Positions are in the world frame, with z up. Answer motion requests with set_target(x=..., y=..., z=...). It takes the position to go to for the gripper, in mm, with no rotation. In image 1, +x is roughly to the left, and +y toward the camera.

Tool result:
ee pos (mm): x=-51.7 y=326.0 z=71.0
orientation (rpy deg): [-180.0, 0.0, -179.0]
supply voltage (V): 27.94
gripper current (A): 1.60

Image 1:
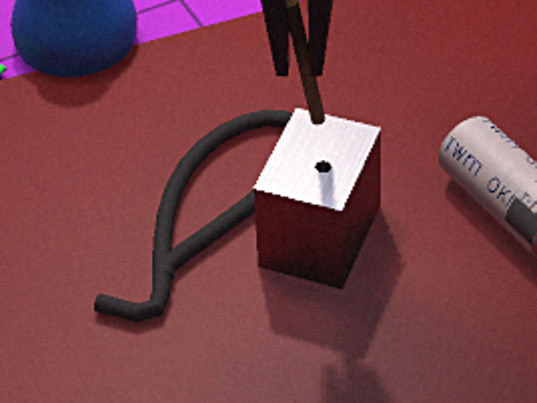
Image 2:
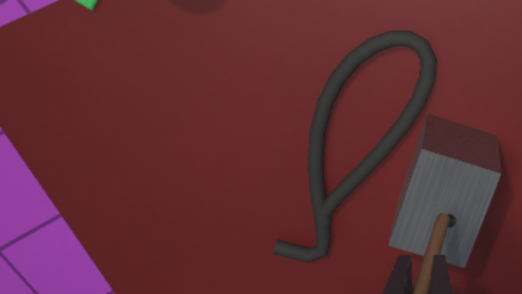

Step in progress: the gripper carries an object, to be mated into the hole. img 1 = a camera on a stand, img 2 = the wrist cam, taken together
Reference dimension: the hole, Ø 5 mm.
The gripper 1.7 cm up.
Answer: set_target(x=-51.7, y=326.0, z=88.0)
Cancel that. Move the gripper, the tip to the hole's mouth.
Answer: set_target(x=-53.2, y=333.2, z=58.9)
